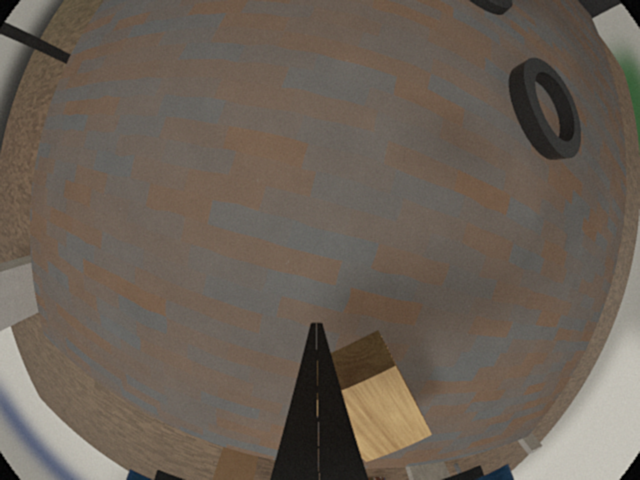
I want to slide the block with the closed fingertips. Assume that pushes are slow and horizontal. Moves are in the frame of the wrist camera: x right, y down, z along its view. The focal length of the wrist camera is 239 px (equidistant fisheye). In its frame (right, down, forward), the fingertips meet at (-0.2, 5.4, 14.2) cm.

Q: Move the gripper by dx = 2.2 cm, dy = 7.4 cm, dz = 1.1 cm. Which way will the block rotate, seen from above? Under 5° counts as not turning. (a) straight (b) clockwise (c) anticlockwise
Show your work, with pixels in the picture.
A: The push goes from (316, 325) to (345, 404).
In the picture, it goes mostly down.
The center of mass is at (373, 404). Projected to the push's height, it's at (374, 409).
The push's line passes left of the center of mass.
Pushing down, left of the center of mass, turns it counterclockwise.
Answer: c
